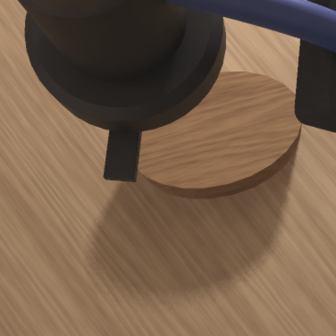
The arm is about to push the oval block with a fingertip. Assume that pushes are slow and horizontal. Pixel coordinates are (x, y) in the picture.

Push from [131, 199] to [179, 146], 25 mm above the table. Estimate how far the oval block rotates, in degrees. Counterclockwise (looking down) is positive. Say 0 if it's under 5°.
-10
